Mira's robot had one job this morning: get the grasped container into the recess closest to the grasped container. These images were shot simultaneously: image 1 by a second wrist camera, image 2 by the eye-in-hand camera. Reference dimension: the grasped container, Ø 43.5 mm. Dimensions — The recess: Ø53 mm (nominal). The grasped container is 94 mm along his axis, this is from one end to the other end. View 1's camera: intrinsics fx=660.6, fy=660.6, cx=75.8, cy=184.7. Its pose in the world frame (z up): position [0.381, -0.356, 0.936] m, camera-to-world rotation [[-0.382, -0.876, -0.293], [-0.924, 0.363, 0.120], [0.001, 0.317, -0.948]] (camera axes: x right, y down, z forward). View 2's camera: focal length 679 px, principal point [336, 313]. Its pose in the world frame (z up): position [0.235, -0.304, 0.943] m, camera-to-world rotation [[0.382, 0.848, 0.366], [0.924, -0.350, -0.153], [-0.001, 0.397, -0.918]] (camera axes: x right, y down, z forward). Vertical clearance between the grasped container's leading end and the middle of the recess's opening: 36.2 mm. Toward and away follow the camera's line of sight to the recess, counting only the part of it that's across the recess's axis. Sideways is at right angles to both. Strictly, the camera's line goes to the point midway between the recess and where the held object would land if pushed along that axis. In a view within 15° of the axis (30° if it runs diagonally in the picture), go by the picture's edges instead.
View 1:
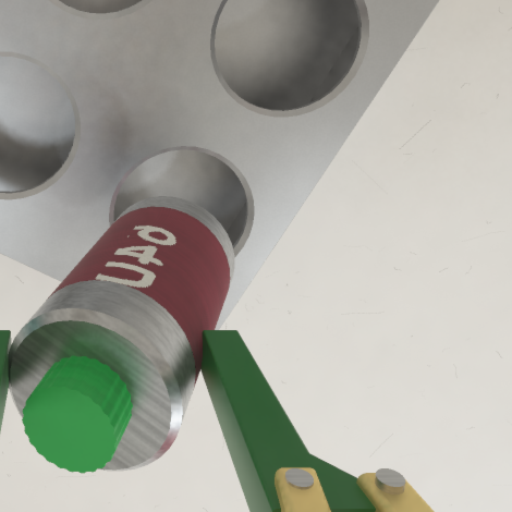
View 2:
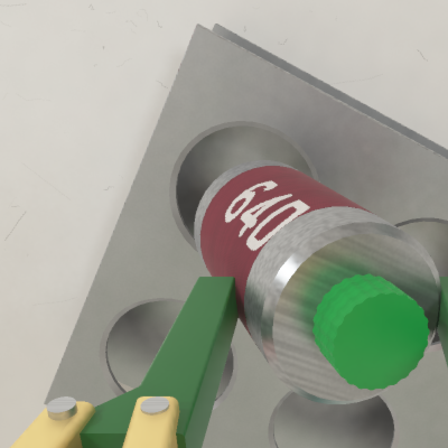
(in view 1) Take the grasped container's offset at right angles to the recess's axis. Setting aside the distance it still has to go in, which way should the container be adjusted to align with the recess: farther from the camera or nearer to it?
Farther

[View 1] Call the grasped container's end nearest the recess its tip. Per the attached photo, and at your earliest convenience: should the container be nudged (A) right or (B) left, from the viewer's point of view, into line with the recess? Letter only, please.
A

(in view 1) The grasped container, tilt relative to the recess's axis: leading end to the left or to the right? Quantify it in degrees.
Right, 19.8°
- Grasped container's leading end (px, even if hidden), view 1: [170, 254]
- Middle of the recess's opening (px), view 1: [181, 216]
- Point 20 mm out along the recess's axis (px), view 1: [189, 236]
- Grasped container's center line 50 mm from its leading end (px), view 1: [128, 327]
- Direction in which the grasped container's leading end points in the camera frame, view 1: [0.36, -0.31, 0.88]
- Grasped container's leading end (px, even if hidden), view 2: [260, 226]
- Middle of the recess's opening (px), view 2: [245, 199]
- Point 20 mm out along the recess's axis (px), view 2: [238, 213]
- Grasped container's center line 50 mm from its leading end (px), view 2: [310, 274]
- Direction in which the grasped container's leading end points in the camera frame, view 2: [-0.36, -0.36, 0.86]
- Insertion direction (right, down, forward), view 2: [0.00, -0.40, 0.92]
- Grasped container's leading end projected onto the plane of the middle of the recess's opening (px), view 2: [270, 199]
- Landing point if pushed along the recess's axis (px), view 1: [158, 216]
